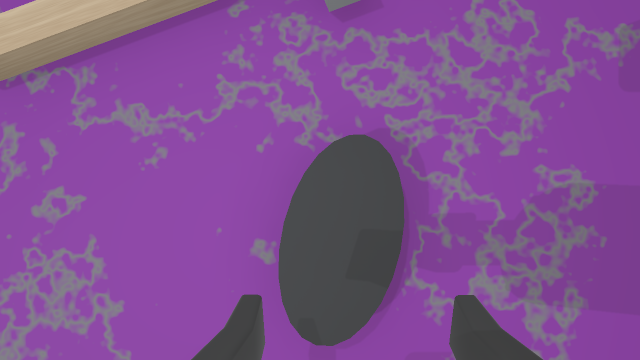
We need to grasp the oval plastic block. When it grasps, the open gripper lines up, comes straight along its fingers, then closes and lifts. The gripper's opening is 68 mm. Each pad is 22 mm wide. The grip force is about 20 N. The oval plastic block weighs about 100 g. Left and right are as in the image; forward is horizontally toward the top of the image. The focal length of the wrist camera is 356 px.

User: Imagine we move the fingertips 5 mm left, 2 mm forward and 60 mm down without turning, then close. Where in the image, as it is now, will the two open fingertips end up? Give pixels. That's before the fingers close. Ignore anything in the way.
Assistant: (274, 287) and (402, 287)

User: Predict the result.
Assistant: It's held firmly, and lifts cleanly.

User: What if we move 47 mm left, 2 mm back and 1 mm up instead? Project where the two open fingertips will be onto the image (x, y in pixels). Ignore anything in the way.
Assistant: (134, 325) and (320, 326)

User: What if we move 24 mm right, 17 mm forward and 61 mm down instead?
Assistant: (328, 258) and (455, 257)

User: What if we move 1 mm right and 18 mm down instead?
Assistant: (274, 309) and (439, 310)

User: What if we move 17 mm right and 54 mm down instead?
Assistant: (315, 293) and (448, 293)

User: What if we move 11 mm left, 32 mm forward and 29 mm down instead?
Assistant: (251, 231) and (401, 231)

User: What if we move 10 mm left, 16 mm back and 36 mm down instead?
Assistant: (256, 336) and (404, 337)
